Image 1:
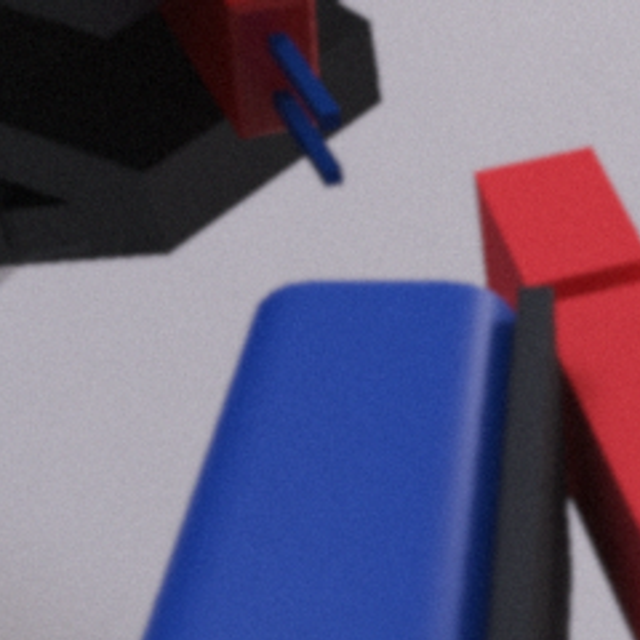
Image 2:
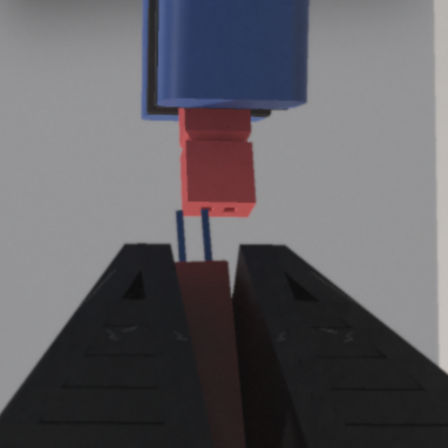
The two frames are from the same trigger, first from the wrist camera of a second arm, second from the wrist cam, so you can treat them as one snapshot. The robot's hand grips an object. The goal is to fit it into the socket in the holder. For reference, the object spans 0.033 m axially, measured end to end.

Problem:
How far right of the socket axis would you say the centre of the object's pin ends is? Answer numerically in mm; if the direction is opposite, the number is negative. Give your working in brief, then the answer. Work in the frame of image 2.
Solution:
Tip at (191, 211), socket at (218, 209)
Gap along the axis ≈ 2.8 mm
Pushed straight in, it lands at (190, 185)
Its miss has a component of 26.4 px left
Scale that way ≈ 9.53 px/mm
Offset = 26.4 / 9.53 = 2.8 mm
Answer: -2.8
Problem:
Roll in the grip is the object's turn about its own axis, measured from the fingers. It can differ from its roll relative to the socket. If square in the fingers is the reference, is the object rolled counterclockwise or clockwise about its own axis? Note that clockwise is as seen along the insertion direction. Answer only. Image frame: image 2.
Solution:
counterclockwise
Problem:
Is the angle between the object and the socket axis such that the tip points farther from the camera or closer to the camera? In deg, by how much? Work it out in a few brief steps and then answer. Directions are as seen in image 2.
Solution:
If it were straight, the object would be seen about 71° from end-on
It's seen about 63° from end-on
Its tail end leans 71 - 63 = 8° closer to the camera, so its tip points farther from the camera
Answer: 8 deg farther
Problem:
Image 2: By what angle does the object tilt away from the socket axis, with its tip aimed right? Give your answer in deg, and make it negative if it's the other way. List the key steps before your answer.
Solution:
Tip at (191, 211)
10 mm back along its center line: (198, 304)
If it were straight, that would be at (195, 308)
The difference has a component of 3.6 px right
At about 10.43 px/mm, that's 3.6 / 10.43 = 0.3 mm
Its tail end leans asin(0.3 / 10) = 2° that way, so its tip points left
Answer: -2
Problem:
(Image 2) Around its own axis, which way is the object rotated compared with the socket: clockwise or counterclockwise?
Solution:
counterclockwise
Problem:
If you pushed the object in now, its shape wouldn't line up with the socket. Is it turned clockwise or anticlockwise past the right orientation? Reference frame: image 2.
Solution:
It's turned anticlockwise past it.
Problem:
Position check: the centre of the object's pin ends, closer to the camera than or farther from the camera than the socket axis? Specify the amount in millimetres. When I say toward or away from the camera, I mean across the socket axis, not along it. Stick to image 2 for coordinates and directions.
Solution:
7.8 mm closer
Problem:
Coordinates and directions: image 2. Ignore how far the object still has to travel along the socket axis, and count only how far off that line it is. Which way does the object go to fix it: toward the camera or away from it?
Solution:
Away from the camera, 7.8 mm.
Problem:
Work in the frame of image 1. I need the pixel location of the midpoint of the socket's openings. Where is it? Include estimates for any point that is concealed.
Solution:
(538, 233)
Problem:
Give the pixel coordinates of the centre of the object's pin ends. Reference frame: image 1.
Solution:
(332, 150)
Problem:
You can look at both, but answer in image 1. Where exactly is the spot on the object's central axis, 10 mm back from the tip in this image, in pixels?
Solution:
(247, 23)
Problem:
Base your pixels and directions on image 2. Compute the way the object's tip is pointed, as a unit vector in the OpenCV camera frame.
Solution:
[0.00, -0.85, 0.52]
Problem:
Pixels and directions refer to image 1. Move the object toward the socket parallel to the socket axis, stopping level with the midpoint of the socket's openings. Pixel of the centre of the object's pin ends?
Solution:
(349, 192)
